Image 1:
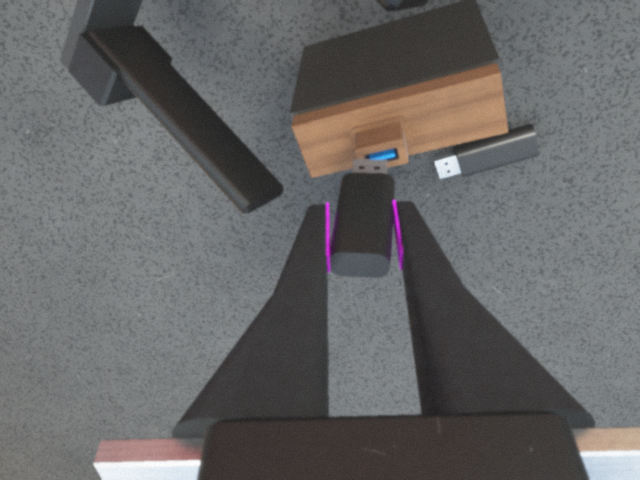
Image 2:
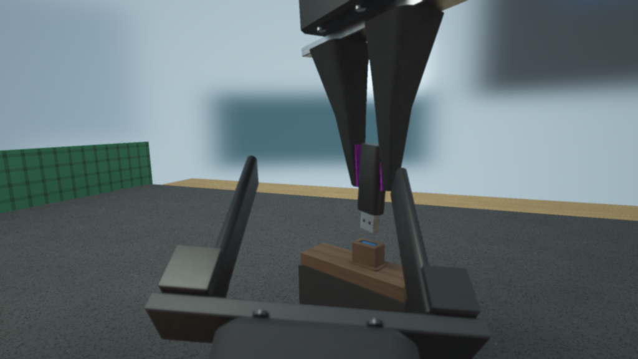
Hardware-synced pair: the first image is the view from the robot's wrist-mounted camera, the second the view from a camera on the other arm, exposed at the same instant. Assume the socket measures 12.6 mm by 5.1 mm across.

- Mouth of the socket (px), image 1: (381,157)
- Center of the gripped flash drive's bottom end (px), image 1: (370,164)
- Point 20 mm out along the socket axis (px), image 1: (382,188)
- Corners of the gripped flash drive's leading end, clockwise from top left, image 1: (353,158), (387,159), (387,169), (353,169)
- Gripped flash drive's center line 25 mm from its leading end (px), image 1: (365,207)
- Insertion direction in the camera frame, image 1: [0.06, -0.65, 0.75]
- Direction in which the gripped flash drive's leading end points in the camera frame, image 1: [0.12, -0.66, 0.74]
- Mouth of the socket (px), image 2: (368,242)
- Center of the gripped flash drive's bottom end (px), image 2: (368,230)
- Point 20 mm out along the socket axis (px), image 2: (368,212)
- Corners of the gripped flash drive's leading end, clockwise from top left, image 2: (359,227), (365,226), (378,232), (372,233)
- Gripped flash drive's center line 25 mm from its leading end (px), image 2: (371,190)
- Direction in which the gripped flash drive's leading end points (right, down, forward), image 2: [-0.03, 0.98, 0.21]
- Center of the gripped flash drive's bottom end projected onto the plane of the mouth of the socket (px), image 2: (368,245)
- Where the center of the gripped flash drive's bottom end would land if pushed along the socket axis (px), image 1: (370,149)
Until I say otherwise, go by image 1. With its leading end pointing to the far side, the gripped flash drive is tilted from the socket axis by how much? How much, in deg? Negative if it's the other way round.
-1
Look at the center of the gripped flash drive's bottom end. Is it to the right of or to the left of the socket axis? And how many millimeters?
4.2 mm left
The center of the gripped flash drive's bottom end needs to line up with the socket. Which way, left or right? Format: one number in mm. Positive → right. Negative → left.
4.2
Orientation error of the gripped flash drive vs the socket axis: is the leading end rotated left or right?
Right
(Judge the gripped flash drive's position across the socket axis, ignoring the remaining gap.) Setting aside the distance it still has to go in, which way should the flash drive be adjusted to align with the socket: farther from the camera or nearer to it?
Farther
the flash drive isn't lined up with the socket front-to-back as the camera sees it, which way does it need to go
back, away from the camera
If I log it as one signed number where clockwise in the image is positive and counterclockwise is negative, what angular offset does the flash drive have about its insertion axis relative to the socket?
15°
